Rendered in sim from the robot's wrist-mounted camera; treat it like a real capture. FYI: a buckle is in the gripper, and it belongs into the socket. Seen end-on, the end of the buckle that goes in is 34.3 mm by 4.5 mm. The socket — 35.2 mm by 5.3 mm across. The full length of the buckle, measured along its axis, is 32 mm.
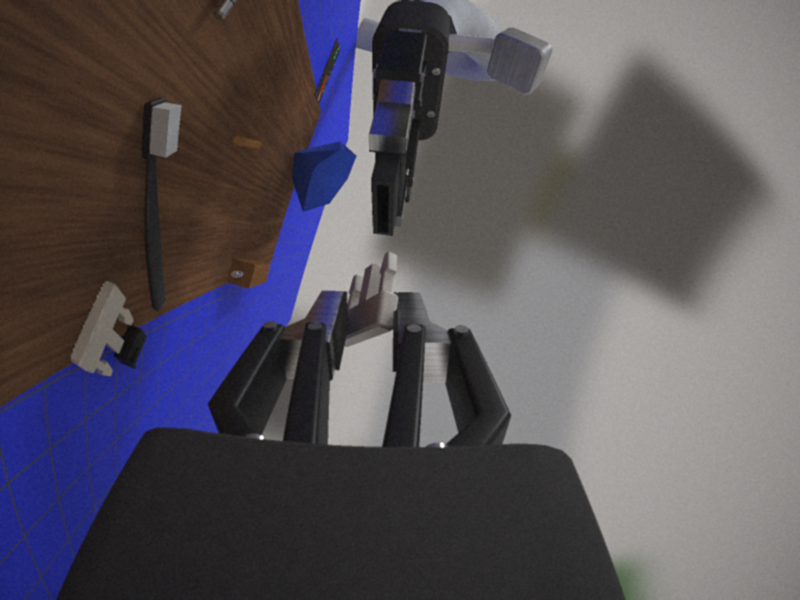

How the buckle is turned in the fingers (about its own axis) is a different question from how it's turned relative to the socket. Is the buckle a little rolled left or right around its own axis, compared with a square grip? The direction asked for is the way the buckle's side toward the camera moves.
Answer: Right

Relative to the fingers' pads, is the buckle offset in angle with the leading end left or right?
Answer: Right

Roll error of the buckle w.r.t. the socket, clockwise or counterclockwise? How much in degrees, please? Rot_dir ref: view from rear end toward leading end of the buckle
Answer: 32 degrees clockwise

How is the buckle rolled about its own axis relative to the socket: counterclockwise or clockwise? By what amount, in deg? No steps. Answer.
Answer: 32 degrees clockwise

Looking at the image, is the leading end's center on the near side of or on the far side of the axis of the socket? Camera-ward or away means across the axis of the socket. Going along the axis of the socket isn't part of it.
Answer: Far side

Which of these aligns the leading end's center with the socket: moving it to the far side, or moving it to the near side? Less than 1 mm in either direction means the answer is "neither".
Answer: Near side
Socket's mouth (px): (382, 210)
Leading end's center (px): (373, 266)
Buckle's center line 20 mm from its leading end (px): (365, 310)
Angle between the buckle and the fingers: 40 degrees
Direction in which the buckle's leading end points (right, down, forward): [0.13, -0.91, 0.40]
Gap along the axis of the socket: 28.4 mm
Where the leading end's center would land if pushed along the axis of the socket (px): (383, 214)
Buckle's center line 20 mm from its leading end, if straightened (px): (365, 310)
